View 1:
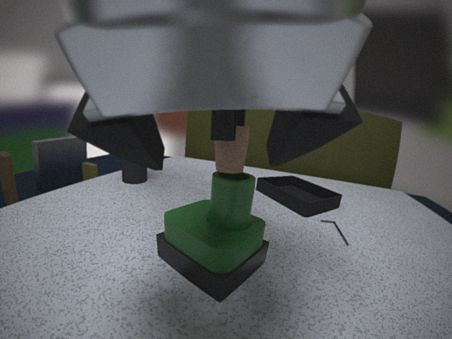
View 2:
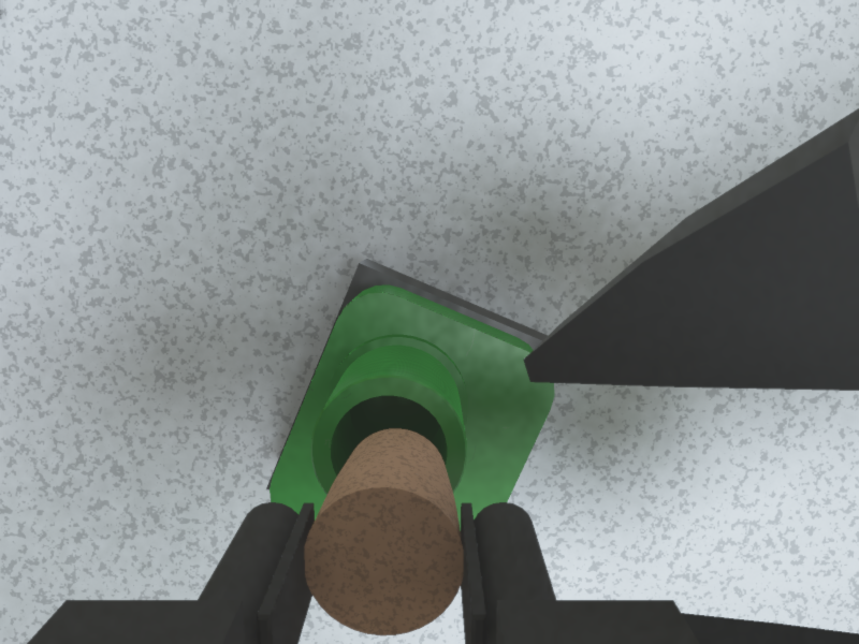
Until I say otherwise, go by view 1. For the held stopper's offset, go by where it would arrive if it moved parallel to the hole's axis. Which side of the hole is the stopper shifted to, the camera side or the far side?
The camera side, 1 mm.
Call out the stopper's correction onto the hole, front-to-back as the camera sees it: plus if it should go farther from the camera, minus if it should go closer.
+1 mm
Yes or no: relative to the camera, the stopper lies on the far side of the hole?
No
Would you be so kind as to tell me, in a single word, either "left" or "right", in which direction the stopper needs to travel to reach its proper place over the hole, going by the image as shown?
right
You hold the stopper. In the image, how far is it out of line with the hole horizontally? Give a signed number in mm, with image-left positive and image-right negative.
+4 mm
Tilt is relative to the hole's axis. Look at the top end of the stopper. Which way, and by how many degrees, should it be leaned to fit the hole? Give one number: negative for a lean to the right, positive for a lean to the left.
-1.6°
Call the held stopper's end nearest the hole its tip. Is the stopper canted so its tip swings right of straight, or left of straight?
Right
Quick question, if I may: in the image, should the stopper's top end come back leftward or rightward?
It should come back 1.6° rightward.
